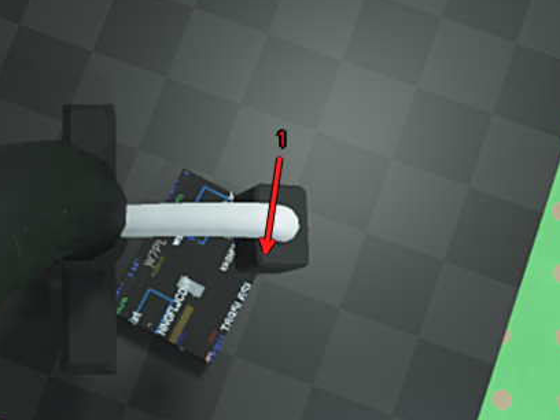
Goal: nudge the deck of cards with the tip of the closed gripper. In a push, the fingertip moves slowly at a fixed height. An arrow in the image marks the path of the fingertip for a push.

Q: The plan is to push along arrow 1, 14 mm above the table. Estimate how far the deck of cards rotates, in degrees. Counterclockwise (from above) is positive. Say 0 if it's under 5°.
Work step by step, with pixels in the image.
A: The push goes from (279, 158) to (265, 251).
In the image, it goes mostly down.
The center of mass is at (196, 266).
The push's line passes right of the center of mass.
Pushing down, right of the center of mass, turns it clockwise.
Answer: -23
